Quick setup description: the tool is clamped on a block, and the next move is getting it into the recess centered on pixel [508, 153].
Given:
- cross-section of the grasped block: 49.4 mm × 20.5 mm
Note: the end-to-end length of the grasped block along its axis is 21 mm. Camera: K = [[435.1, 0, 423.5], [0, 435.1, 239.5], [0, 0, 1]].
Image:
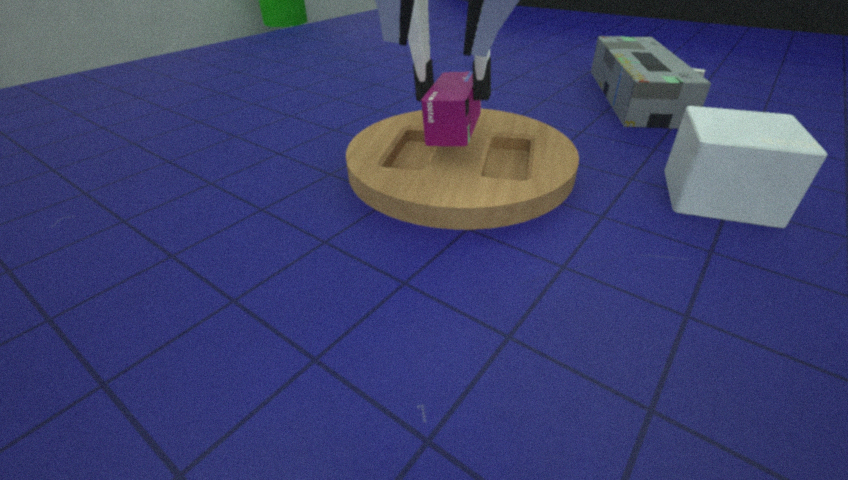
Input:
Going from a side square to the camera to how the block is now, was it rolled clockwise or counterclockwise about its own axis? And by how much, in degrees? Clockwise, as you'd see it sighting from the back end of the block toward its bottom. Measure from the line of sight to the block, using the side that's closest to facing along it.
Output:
11 degrees clockwise
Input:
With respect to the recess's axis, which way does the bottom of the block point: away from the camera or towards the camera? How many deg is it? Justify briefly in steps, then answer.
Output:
Bottom at (455, 127)
20 mm back along its center line: (453, 87)
If it were straight, that would be at (456, 87)
The difference has a component of 0.4 px away from the camera
At about 0.66 px/mm, that's 0.4 / 0.66 = 0.6 mm
Its back end leans asin(0.6 / 20) = 2° that way, so its bottom points towards the camera
Answer: 2 degrees towards
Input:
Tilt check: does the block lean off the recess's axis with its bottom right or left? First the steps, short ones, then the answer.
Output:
Bottom at (455, 127)
20 mm back along its center line: (453, 87)
If it were straight, that would be at (456, 87)
The difference has a component of 3.0 px left
At about 2.07 px/mm, that's 3.0 / 2.07 = 1.4 mm
Its back end leans asin(1.4 / 20) = 4° that way, so its bottom points right
Answer: right
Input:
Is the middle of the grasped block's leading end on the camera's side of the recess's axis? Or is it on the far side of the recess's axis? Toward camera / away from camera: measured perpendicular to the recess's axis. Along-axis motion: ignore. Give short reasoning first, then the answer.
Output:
Bottom at (455, 127), recess at (508, 153)
Gap along the axis ≈ 11.0 mm
Pushed straight in, it lands at (454, 147)
Its miss has a component of 3.8 px away from the camera
Scale that way ≈ 0.83 px/mm
Offset = 3.8 / 0.83 = 4.6 mm
Answer: far side
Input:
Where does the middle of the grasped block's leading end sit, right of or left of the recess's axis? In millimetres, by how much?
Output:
27.7 mm left
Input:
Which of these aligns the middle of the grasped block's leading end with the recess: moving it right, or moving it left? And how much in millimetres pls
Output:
27.7 mm right
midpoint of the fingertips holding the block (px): (453, 97)
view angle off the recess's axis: 65 degrees
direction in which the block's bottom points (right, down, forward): [0.09, 0.82, 0.56]
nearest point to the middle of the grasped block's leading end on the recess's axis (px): (510, 133)
